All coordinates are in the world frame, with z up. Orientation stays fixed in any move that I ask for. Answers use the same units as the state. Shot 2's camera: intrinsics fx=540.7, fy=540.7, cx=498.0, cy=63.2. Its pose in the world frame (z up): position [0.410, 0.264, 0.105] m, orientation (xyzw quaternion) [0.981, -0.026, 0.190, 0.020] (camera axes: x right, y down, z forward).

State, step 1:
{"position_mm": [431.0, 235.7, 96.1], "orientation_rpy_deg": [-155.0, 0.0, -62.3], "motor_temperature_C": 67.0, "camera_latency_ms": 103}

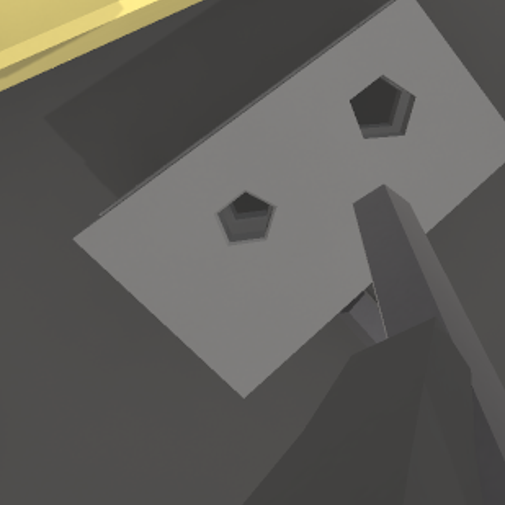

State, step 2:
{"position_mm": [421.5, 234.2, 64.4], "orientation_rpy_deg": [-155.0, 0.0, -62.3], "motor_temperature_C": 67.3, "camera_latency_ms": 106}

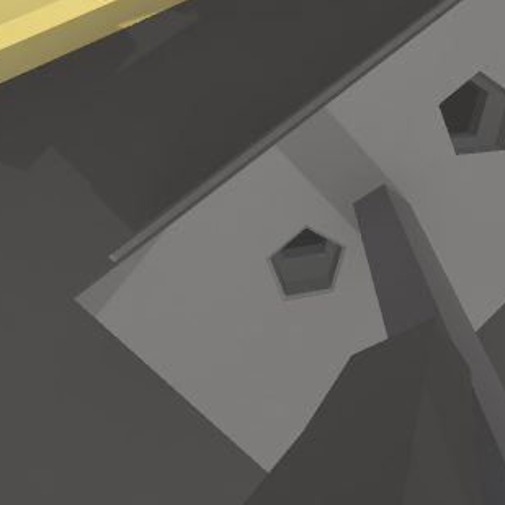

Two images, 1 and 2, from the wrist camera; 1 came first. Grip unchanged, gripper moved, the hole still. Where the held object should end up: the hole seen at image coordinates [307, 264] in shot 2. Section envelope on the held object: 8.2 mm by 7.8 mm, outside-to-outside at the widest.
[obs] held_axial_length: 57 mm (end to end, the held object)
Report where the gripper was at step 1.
[431.0, 235.7, 96.1]
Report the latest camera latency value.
106 ms
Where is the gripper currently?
[421.5, 234.2, 64.4]
